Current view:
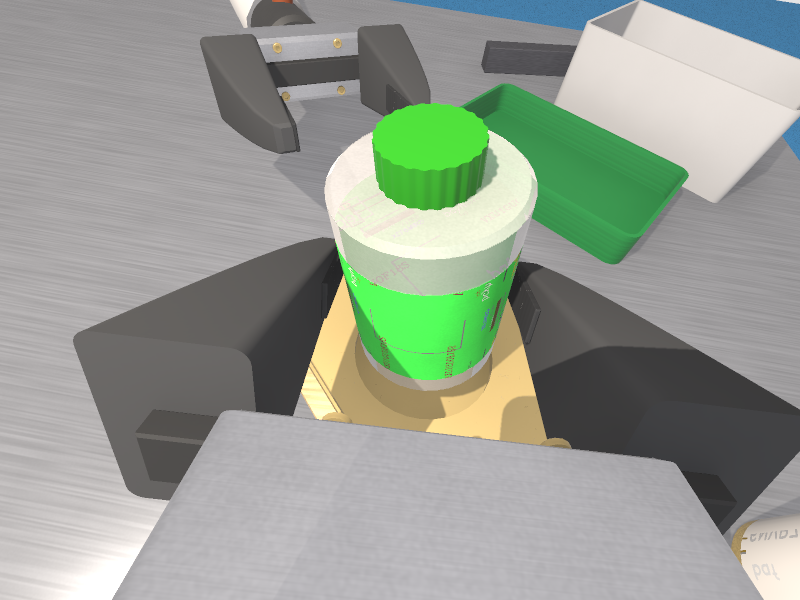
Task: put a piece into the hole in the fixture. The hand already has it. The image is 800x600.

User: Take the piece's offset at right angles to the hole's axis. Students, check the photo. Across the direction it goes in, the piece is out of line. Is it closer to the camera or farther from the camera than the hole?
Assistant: Farther
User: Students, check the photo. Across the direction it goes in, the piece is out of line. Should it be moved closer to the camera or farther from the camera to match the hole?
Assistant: Closer
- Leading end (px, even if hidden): [426, 330]
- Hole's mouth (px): [424, 351]
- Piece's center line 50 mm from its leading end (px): [428, 254]
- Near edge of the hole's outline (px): [406, 416]
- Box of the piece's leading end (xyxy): [365, 281, 489, 388]
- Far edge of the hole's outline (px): [438, 297]
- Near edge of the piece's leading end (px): [411, 386]
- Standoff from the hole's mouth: 9 mm
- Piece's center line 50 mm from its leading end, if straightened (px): [446, 255]
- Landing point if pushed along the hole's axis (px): [424, 339]
